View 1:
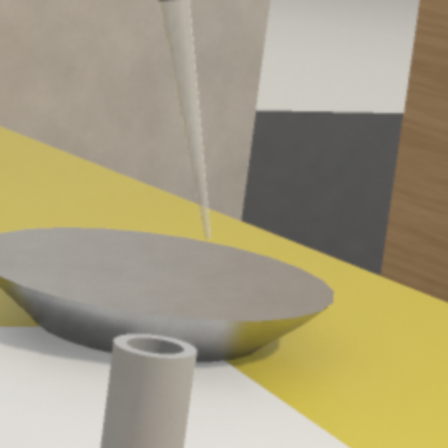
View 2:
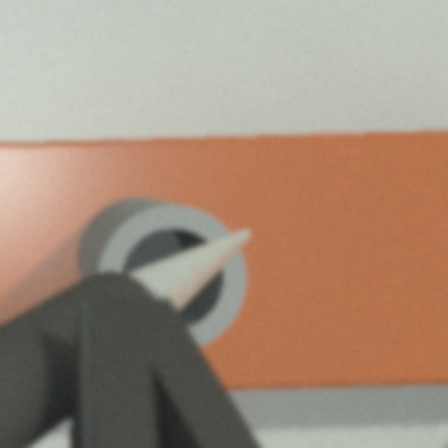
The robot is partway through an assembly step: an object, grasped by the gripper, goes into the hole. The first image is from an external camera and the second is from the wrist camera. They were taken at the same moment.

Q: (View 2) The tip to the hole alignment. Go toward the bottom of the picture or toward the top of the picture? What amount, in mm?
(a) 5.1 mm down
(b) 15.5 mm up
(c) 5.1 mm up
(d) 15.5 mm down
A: a
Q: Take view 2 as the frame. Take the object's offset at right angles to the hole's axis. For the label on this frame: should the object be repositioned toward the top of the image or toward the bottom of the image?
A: Bottom
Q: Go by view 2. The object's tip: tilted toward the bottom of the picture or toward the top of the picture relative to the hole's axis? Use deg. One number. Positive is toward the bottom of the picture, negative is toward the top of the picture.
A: -6
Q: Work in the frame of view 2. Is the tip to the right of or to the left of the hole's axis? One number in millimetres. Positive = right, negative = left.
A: 4.5
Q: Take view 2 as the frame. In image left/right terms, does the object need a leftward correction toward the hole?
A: Yes
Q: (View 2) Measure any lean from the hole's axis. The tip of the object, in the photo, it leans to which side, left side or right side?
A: right
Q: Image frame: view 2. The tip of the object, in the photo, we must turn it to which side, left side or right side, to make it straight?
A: left
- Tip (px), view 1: (208, 238)
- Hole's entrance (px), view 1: (155, 345)
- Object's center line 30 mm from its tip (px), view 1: (184, 68)
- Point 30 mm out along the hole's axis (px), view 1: (177, 178)
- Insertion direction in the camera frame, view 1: [-0.13, 0.99, 0.11]
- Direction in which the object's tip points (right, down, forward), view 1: [0.14, 0.98, -0.13]
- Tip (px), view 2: (244, 235)
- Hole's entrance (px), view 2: (172, 279)
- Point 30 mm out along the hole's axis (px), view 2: (205, 299)
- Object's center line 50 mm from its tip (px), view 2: (85, 339)
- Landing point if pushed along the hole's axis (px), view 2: (218, 228)
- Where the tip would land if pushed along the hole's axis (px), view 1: (193, 352)
